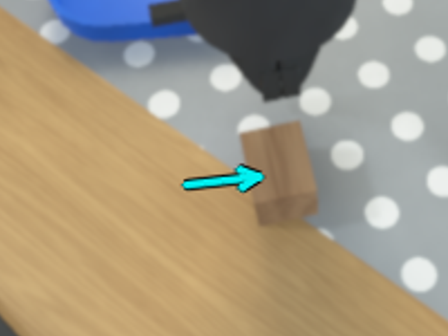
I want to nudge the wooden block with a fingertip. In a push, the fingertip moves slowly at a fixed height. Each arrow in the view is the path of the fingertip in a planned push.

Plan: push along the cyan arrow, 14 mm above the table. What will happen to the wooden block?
It slides along with almost no turn.
